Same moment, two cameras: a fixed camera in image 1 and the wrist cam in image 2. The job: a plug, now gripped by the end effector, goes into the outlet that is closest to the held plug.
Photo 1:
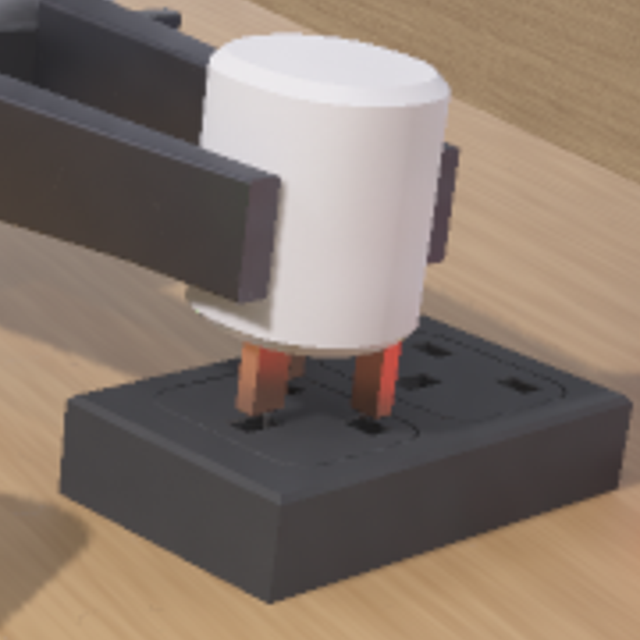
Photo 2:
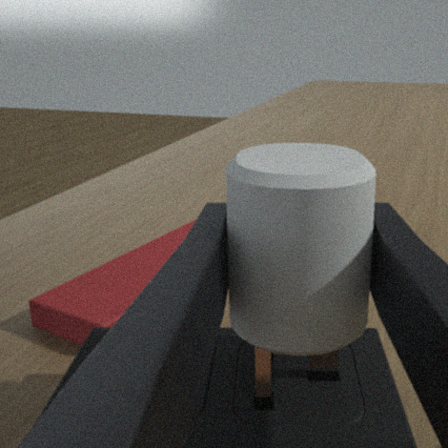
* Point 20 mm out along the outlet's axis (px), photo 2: [297, 313]
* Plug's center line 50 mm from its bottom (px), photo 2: [299, 201]
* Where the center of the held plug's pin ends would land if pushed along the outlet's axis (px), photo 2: [296, 373]
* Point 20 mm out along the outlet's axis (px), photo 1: [298, 309]
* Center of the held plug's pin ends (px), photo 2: [296, 366]
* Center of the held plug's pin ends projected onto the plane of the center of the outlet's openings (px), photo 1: [287, 416]
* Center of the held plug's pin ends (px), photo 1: [289, 402]
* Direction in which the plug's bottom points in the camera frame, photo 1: [-0.11, 0.91, 0.39]
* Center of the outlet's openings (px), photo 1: [285, 415]
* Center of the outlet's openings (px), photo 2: [297, 375]
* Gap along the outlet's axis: 3 mm
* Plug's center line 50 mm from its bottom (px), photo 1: [322, 130]
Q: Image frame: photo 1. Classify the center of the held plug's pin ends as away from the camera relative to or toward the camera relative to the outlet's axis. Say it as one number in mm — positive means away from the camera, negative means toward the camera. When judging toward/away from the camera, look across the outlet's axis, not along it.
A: 0
